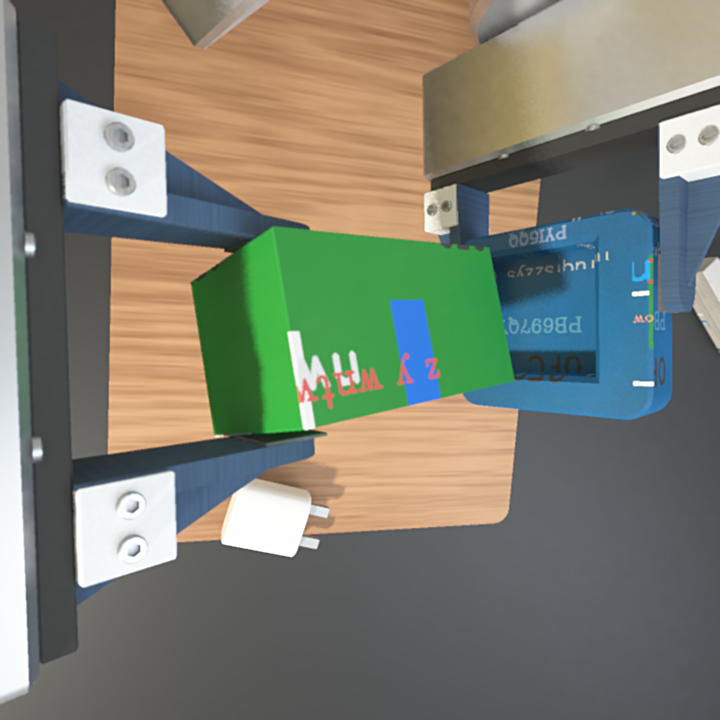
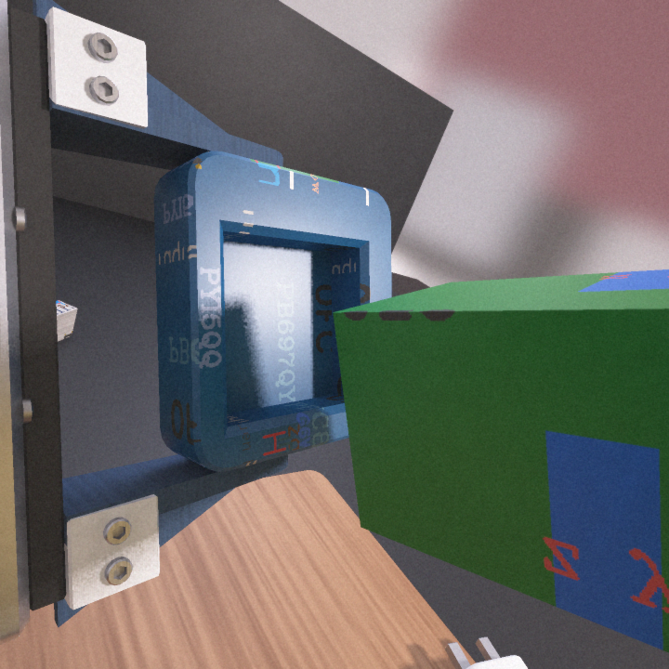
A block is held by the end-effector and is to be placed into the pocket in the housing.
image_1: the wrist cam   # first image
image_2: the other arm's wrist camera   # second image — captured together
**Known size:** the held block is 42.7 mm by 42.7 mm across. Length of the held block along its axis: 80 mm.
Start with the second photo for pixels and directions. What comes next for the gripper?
Swing the block's tail end 3° toward the camera, pivoting on its tip. Twist it 10° clockwise, as seen from its tail end. Move the block 13 mm up in the image and 7 mm toward the camera. Then slide it straight in.
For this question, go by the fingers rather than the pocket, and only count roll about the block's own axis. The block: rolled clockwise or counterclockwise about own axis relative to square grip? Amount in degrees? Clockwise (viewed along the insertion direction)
Counterclockwise, 10°
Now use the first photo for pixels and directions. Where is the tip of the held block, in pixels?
[449, 327]
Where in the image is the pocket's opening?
[529, 313]
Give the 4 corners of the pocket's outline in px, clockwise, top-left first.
[476, 259], [592, 240], [593, 377], [478, 372]
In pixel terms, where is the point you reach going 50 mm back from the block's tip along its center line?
[337, 336]
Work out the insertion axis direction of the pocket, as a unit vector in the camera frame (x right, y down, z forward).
[0.74, -0.03, 0.67]
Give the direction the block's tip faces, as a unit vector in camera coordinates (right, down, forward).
[0.74, -0.09, 0.67]
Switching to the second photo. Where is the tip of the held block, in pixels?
[409, 390]
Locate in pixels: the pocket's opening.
[306, 326]
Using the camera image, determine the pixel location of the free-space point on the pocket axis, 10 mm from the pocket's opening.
[332, 327]
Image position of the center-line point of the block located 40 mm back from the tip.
[614, 416]
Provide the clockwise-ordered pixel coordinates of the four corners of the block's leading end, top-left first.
[331, 312], [449, 282], [463, 444], [359, 526]
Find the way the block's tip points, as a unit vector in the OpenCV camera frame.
[-0.73, -0.01, 0.69]
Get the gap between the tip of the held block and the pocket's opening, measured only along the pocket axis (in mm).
30 mm
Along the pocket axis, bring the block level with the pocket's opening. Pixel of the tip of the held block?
[320, 377]
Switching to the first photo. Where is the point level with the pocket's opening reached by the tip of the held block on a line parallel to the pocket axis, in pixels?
[496, 327]
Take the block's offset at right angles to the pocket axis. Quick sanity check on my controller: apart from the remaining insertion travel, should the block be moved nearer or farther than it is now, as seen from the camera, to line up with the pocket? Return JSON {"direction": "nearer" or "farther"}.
{"direction": "nearer"}
